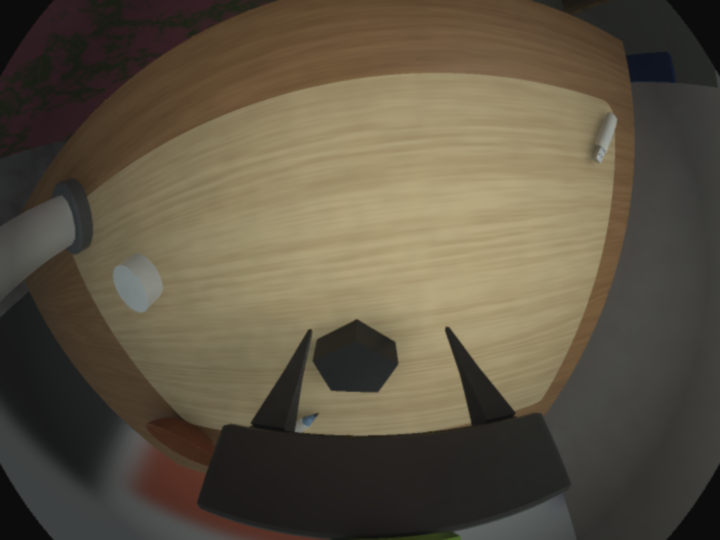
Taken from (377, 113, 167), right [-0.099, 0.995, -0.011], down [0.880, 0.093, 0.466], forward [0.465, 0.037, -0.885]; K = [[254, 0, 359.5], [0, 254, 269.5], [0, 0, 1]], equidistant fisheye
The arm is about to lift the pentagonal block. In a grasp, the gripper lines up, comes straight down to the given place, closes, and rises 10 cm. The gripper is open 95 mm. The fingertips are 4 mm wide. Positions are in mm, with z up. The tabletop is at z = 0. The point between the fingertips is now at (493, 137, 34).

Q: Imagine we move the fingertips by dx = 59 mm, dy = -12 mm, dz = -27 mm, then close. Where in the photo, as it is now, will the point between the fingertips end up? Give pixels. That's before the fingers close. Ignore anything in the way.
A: (355, 357)

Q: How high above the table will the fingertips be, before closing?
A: 7 mm

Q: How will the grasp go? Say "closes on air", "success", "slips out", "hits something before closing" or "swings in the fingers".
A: success
